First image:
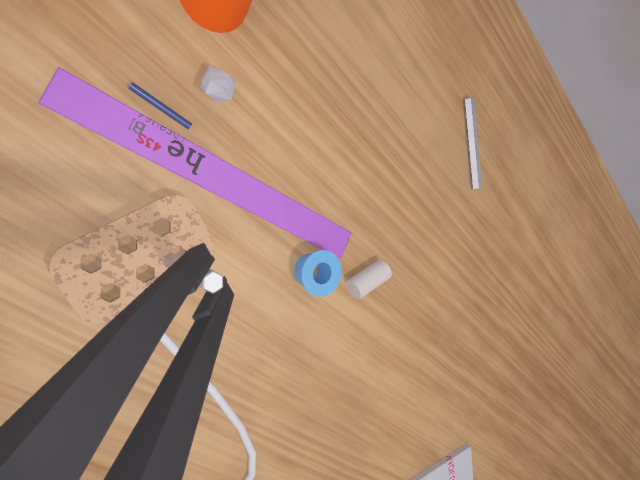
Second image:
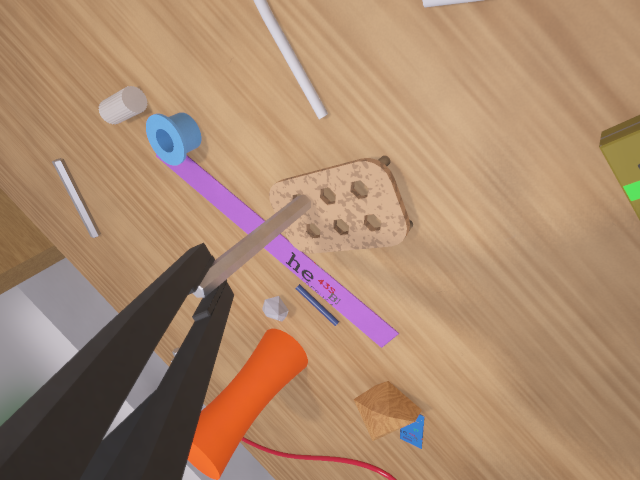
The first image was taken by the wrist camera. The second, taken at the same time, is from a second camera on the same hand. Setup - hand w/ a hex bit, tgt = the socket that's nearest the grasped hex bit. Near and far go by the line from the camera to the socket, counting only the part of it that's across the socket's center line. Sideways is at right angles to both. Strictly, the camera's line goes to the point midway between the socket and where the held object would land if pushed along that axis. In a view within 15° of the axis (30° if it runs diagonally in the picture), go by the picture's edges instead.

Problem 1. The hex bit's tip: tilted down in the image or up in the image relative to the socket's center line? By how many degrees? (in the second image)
0°

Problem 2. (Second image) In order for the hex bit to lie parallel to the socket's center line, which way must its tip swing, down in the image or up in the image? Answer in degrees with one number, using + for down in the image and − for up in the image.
0

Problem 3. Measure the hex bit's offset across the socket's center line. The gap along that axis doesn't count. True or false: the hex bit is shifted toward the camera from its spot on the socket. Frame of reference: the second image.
True
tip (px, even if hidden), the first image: (170,260)
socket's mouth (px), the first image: (178,255)
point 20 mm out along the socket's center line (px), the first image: (187,259)
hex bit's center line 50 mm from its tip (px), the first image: (195,273)
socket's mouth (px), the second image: (299,202)
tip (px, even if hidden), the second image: (304,201)
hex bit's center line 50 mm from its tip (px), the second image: (239,254)
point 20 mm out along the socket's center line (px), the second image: (276,220)
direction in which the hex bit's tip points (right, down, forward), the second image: [0.52, -0.51, 0.68]
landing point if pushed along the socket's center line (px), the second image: (306,200)
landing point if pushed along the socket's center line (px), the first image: (170,260)

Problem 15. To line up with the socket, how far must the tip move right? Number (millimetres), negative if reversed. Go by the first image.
4

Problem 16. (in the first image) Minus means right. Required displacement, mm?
-4 mm
